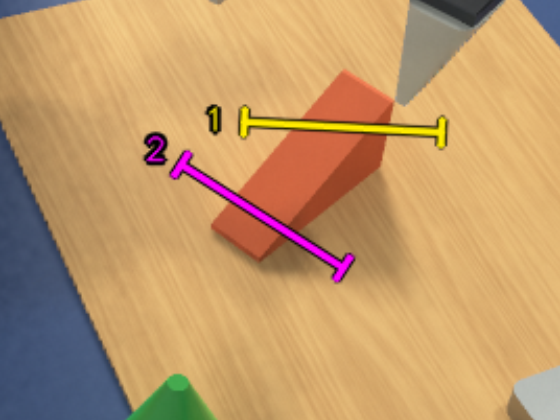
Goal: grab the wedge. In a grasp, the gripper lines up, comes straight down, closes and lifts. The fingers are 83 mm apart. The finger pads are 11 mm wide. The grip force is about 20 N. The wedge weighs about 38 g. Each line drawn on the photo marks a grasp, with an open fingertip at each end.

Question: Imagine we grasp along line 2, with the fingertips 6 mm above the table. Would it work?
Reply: Yes.
